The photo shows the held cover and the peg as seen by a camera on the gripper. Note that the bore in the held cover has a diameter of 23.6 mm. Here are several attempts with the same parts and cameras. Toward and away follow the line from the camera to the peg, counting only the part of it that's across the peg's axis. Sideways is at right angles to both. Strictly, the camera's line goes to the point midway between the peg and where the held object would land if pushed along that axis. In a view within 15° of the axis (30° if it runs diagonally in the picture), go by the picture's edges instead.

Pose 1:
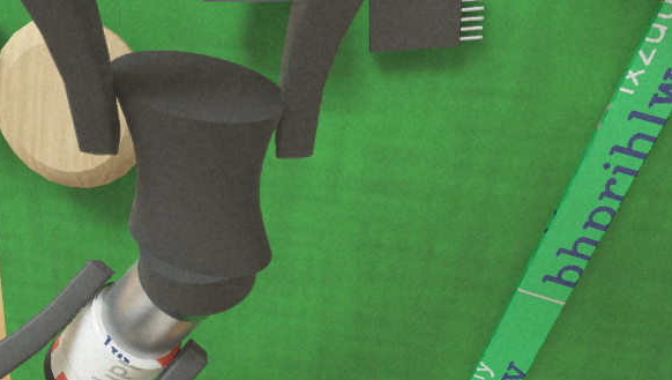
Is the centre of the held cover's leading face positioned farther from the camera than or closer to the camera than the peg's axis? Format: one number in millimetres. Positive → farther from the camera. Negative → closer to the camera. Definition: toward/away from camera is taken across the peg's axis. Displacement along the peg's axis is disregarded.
0

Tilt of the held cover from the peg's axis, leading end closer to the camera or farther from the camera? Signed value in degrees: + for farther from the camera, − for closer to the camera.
19.1

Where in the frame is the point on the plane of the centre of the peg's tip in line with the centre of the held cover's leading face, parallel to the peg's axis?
(182, 288)

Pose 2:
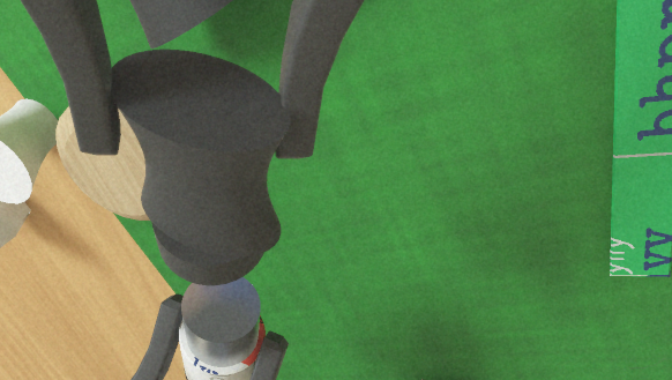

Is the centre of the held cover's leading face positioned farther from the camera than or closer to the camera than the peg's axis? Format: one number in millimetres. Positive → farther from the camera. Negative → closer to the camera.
5

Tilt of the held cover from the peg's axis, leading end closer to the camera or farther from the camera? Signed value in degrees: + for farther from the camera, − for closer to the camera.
3.2

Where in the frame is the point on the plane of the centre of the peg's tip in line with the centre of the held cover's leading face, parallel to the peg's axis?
(215, 290)

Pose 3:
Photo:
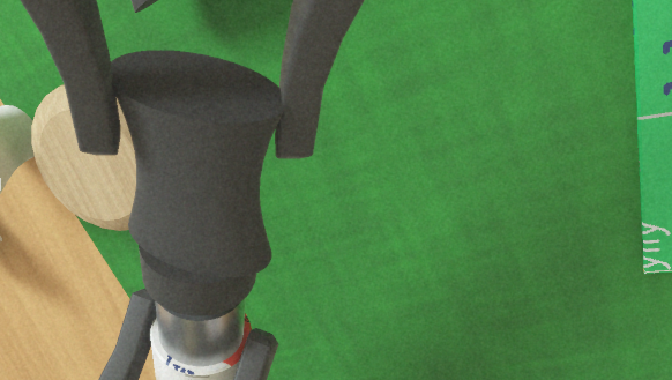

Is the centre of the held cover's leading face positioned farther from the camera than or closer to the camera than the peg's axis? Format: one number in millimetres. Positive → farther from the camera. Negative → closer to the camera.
0

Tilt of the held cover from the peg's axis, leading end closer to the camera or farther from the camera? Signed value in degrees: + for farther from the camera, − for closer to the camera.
0.0

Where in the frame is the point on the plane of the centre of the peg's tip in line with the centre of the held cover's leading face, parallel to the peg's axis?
(199, 283)
